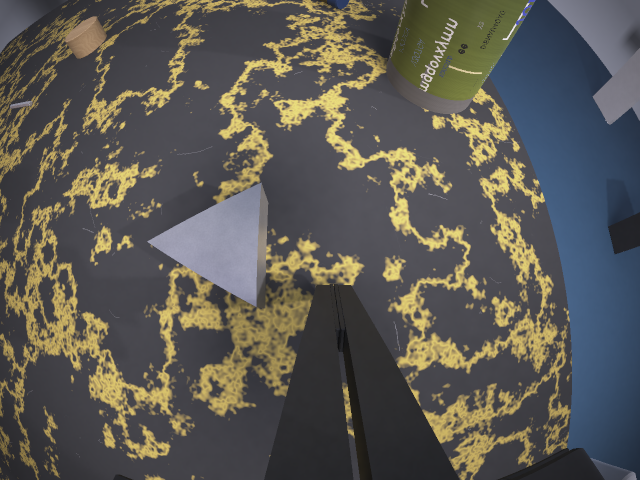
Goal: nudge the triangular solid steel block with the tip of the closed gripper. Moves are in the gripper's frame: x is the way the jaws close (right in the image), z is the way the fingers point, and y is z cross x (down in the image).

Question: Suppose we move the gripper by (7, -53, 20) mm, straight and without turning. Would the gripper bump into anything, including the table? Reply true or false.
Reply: false

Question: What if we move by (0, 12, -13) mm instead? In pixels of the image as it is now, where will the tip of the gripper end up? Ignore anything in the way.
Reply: (333, 331)
